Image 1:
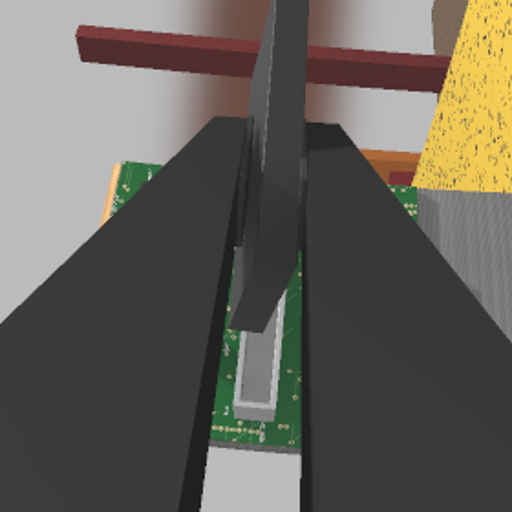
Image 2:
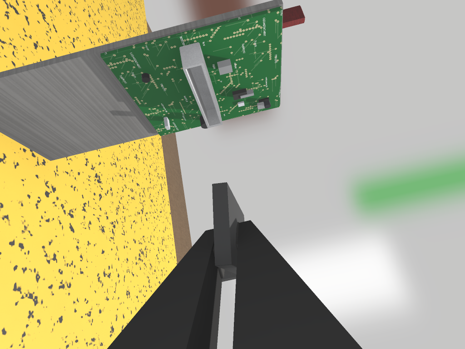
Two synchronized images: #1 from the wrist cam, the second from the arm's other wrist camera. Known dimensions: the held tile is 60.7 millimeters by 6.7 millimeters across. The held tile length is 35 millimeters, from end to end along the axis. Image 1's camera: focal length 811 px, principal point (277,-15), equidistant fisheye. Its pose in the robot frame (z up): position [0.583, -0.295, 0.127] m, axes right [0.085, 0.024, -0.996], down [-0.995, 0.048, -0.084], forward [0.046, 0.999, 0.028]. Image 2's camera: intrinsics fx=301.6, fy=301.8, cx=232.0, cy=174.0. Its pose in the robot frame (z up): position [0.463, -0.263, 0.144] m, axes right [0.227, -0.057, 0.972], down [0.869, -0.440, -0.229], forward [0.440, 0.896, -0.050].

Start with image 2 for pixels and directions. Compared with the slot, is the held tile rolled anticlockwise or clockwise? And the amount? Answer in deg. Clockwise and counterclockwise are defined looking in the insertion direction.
Anticlockwise, 1.5°
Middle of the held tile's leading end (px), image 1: (256,197)
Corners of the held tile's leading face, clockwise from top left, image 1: (251,81), (279,85), (262,333), (228,329)
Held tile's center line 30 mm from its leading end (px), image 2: (234,260)
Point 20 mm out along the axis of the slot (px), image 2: (211,127)
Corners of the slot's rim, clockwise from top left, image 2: (186,69), (200,65), (220,123), (209,126)
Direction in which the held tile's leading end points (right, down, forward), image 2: [-0.06, -0.93, 0.37]
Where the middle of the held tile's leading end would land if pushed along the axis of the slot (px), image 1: (252,317)
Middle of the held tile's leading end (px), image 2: (230,201)
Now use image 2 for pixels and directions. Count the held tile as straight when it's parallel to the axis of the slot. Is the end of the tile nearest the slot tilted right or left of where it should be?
right
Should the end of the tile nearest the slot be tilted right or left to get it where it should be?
left
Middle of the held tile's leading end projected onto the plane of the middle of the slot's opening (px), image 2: (208,94)
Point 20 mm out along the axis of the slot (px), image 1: (266,272)
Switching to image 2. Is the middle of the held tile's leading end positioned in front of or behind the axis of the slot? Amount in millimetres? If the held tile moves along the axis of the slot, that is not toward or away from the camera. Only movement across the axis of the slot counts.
In front, 6 mm
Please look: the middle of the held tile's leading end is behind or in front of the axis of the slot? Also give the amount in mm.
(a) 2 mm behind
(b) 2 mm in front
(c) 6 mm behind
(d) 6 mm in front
d
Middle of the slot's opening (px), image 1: (264,300)
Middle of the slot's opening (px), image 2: (205,100)
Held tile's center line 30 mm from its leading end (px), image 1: (281,120)
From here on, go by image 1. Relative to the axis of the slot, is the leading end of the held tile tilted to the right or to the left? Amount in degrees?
Left, 7.8°
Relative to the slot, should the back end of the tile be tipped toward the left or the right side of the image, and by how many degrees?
Toward the left side, 7.8 degrees
